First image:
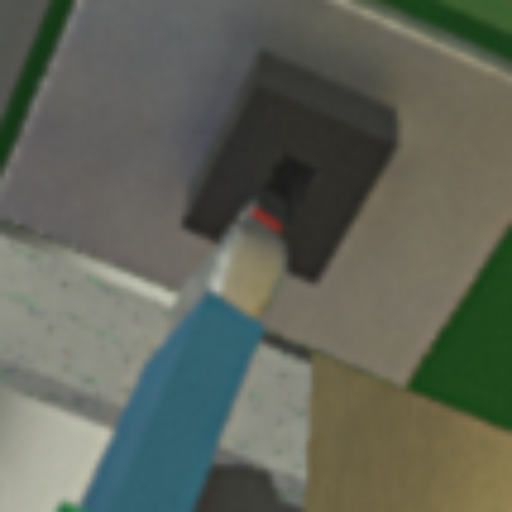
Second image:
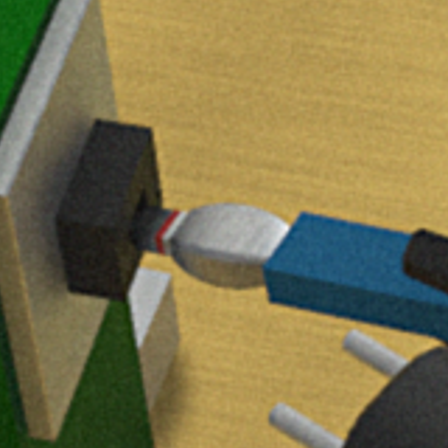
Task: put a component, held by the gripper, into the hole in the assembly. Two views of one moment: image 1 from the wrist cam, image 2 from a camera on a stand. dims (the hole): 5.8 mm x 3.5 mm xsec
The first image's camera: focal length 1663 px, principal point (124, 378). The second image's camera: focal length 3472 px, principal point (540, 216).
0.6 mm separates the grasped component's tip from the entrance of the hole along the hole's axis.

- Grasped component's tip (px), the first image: (263, 209)
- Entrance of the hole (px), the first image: (287, 188)
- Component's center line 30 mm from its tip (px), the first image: (168, 426)
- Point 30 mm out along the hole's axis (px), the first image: (271, 382)
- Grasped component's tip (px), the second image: (137, 226)
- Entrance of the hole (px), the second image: (139, 215)
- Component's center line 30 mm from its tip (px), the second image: (363, 273)
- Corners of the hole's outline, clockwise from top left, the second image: (144, 187), (147, 206), (133, 242), (130, 223)
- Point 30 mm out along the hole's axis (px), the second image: (381, 254)
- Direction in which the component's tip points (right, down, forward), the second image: [-0.92, -0.18, 0.35]
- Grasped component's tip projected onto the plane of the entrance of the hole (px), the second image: (131, 225)
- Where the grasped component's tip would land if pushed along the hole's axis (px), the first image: (263, 206)

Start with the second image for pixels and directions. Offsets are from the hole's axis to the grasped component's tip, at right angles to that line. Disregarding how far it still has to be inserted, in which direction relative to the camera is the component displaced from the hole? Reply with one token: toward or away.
toward

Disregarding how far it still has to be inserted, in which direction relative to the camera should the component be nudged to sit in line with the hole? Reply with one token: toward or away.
away

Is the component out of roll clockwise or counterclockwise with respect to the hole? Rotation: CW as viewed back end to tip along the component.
Clockwise

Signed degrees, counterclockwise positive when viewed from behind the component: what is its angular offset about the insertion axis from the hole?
-8.3

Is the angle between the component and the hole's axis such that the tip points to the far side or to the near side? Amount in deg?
Far side, 12.0°

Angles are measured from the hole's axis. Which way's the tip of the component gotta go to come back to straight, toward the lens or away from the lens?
Toward

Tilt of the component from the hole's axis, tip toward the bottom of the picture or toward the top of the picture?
Up

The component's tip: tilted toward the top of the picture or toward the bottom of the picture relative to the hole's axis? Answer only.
Up
